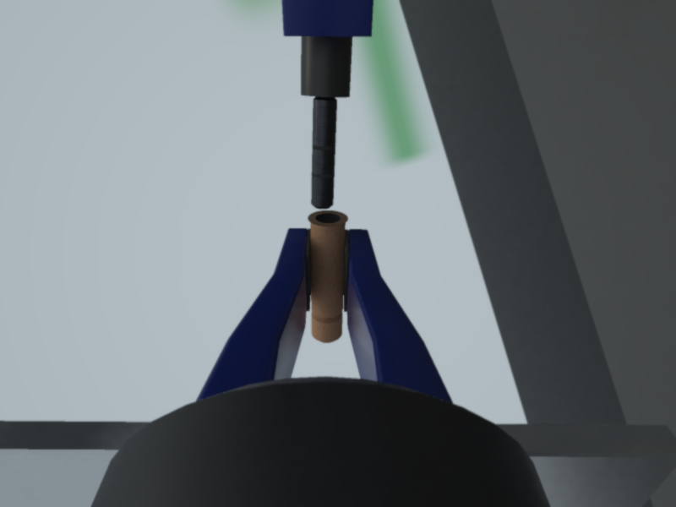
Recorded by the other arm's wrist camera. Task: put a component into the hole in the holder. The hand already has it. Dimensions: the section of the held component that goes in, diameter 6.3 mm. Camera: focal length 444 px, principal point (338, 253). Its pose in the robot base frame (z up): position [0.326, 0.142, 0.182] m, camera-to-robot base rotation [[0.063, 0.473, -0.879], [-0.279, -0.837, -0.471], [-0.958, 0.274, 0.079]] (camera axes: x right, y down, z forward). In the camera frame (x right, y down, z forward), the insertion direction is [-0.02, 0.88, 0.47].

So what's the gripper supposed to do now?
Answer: Swing the component's tail end 6° nearer to the camera, pivoting on its tip. Shift the component 2 mm to the right and 3 mm nearer to the camera. Then push it straight in.

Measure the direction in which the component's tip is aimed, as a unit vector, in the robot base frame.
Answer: [0.11, -0.94, 0.32]

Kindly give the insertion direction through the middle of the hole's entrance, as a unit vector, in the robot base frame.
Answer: [0.00, -0.95, 0.30]

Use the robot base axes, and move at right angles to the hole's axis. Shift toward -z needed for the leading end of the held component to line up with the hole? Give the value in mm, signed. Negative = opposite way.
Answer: 1
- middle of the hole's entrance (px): (327, 218)
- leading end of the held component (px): (322, 207)
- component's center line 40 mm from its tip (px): (326, 53)
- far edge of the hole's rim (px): (327, 213)
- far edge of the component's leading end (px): (322, 204)
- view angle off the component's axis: 74°
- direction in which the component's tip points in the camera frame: [-0.04, 0.93, 0.38]
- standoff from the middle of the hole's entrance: 2 mm
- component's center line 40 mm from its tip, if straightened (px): (322, 54)
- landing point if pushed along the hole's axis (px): (322, 213)
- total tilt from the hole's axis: 6°
